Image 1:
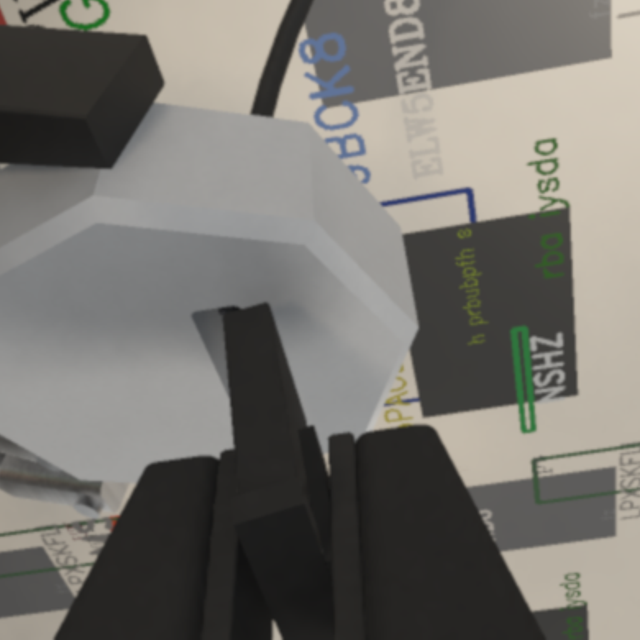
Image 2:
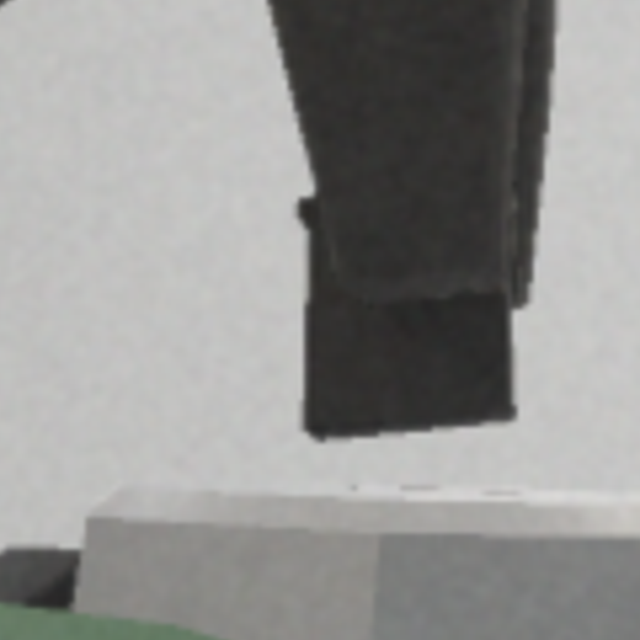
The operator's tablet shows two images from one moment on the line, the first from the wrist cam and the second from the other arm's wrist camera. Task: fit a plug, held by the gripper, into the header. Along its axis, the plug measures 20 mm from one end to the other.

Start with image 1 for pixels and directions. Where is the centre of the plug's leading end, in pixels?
[266, 368]
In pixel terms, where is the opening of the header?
[236, 359]
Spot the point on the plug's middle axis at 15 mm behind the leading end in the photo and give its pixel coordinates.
[287, 517]
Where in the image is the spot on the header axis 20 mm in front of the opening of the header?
[226, 571]
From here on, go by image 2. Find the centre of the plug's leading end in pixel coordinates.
[411, 427]
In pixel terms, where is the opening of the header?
[455, 490]
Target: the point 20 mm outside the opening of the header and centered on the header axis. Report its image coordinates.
[475, 238]
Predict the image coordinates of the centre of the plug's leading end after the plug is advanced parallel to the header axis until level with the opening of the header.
[405, 487]
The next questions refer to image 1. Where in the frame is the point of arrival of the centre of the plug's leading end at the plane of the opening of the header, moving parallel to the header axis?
[266, 326]
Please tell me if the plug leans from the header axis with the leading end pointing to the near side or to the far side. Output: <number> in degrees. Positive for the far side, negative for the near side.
10
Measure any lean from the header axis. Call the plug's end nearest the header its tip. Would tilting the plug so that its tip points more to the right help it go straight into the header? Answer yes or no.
yes
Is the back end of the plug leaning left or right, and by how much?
Right, 7°
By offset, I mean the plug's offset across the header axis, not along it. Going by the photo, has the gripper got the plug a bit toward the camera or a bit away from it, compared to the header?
A bit toward the camera, 5.7 mm.
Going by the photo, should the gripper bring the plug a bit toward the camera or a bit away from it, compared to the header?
A bit away from the camera, 5.7 mm.
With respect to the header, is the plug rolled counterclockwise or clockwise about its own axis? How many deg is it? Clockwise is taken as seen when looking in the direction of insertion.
0°
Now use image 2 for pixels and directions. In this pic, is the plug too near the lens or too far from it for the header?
Too far
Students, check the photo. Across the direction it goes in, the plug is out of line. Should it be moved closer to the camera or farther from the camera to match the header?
Closer
